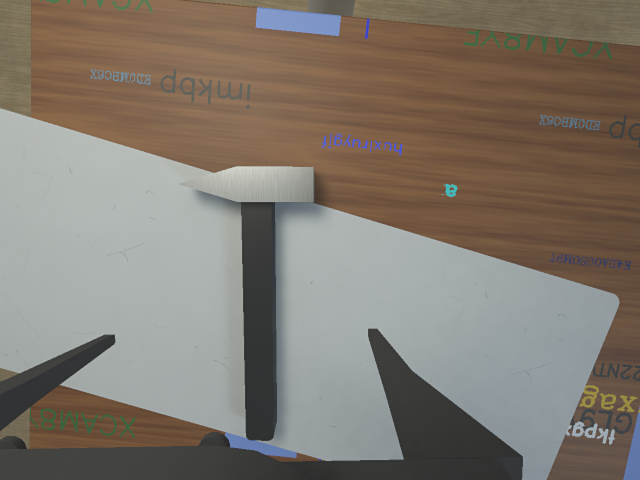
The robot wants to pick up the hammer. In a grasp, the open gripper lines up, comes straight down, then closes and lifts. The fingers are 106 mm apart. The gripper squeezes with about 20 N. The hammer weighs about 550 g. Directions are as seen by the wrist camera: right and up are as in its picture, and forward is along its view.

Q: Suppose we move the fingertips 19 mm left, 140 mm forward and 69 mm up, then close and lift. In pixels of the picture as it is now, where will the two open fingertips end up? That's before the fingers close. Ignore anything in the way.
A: (195, 206) and (321, 203)

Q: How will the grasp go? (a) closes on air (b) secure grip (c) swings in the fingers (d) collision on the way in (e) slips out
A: b
